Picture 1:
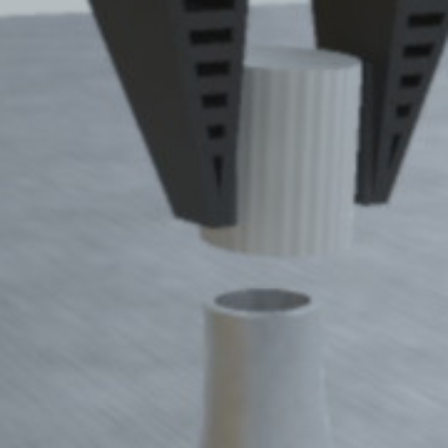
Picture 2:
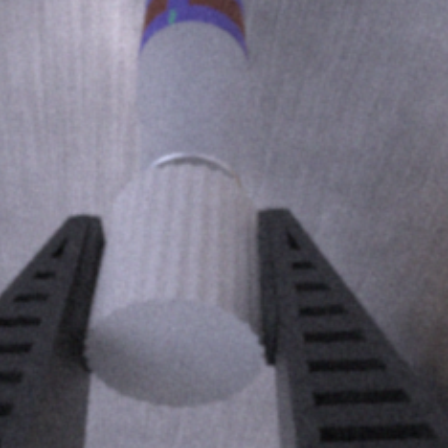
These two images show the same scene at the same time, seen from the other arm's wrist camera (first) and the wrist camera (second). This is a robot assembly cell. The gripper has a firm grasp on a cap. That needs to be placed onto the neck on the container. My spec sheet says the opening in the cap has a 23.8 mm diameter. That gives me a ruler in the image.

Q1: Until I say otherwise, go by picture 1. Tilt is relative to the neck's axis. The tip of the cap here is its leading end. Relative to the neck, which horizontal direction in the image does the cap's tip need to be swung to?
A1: Right
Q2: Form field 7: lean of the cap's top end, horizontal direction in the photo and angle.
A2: Right, 3°
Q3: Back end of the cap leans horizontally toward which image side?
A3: Right
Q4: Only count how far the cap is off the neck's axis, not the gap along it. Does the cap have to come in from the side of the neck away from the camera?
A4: No
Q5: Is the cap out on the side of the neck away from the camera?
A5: No
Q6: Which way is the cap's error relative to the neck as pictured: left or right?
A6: Right
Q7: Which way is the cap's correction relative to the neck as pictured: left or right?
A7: Left
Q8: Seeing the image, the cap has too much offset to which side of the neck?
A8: The right
